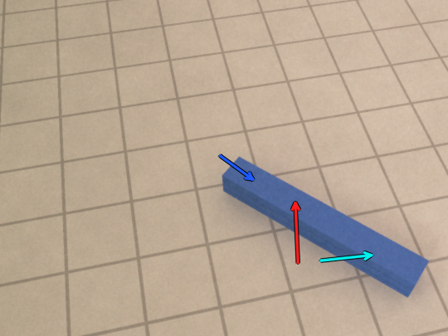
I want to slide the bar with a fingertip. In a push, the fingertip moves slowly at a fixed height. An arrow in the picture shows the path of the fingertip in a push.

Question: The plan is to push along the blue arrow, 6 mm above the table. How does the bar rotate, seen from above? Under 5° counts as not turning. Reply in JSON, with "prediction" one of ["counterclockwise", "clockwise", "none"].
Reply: {"prediction": "none"}
